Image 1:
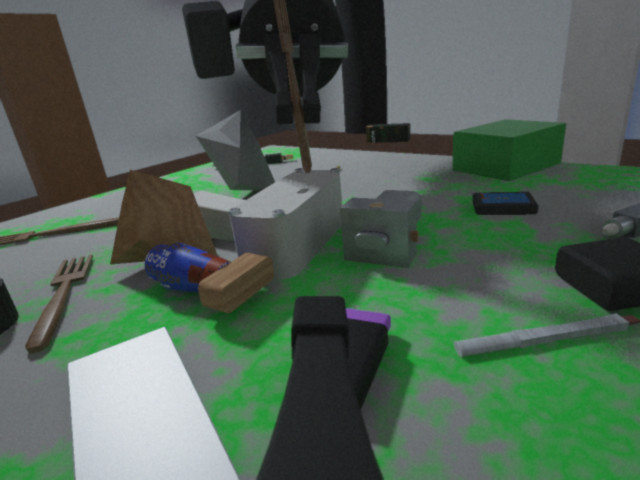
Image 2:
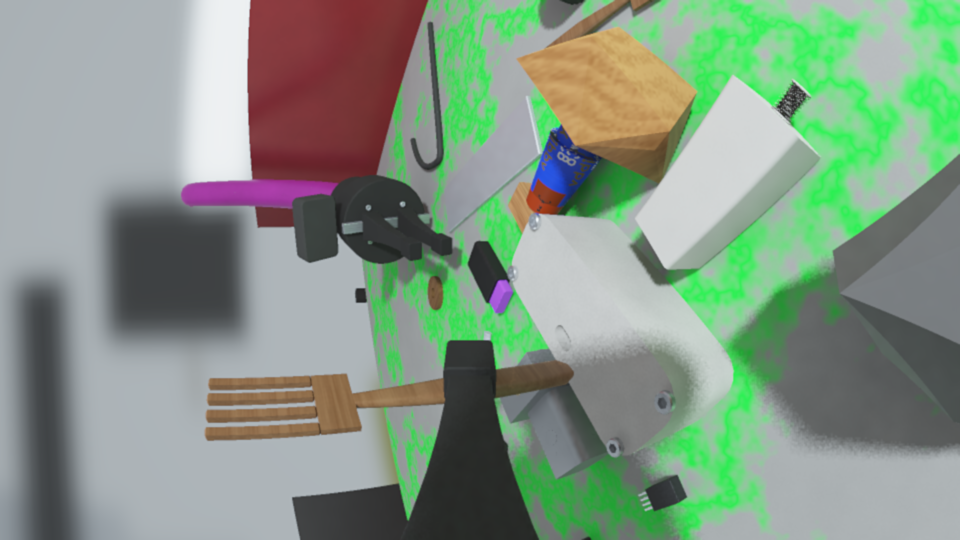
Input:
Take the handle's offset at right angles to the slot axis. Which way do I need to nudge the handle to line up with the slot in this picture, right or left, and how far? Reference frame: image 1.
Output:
Left, 4.6 mm

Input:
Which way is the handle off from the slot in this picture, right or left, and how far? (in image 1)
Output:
Right, 4.6 mm

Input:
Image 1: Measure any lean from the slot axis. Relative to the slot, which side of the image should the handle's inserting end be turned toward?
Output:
Left

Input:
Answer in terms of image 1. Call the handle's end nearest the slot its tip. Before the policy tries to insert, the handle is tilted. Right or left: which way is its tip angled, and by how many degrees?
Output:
Right, 3 degrees

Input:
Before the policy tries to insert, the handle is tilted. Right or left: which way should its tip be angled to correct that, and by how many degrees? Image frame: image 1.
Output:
Left, 3 degrees

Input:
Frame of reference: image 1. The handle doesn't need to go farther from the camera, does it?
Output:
No, it doesn't.

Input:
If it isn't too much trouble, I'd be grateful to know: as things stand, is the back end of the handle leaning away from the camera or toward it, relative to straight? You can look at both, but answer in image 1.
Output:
Away
